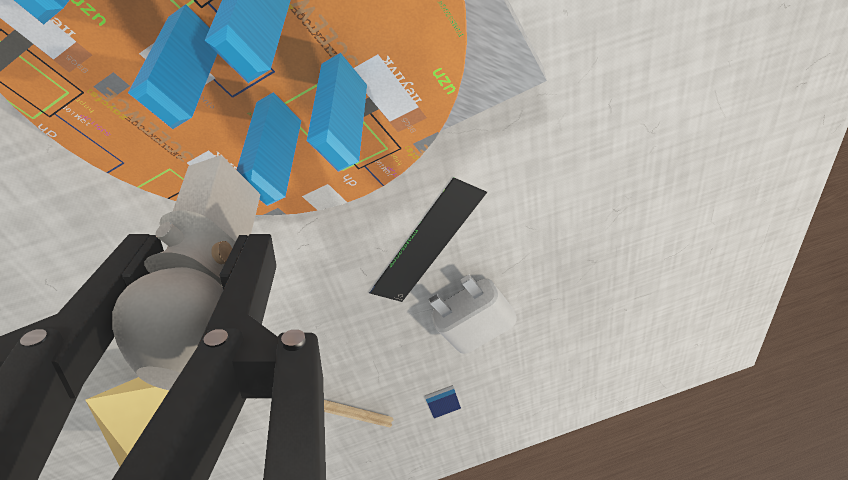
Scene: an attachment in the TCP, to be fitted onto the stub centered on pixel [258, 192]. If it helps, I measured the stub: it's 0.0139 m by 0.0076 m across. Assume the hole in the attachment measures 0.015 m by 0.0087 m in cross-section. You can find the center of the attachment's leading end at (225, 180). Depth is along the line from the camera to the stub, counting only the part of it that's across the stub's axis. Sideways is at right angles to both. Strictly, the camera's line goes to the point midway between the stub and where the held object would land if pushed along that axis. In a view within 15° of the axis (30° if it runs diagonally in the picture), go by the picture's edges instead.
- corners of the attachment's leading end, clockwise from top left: (187, 165), (221, 153), (261, 194), (229, 204)
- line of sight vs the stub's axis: 48 degrees
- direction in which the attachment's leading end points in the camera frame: [0.01, -0.80, 0.60]
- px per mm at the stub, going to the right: 3.5
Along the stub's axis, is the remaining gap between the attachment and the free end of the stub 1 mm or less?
yes
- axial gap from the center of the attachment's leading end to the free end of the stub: 0.6 mm
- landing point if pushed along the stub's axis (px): (225, 179)
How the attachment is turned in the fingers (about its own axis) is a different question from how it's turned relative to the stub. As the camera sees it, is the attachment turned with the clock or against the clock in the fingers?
against
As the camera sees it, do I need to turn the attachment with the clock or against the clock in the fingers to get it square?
with
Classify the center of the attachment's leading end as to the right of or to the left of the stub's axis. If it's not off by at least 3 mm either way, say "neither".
left
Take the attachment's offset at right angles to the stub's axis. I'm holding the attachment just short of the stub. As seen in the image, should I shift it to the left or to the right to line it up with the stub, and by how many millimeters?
To the right, 9.9 mm
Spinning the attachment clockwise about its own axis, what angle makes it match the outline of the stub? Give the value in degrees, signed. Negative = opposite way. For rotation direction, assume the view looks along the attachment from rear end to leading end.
-9
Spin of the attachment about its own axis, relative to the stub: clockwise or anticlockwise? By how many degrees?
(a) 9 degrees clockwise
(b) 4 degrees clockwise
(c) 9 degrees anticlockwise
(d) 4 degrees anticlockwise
a
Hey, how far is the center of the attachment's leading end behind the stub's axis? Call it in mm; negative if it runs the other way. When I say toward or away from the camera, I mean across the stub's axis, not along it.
-1.7
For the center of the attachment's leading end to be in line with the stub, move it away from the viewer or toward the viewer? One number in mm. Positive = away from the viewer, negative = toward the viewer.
1.7
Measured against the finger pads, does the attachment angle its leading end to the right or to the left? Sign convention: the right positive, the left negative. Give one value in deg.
0
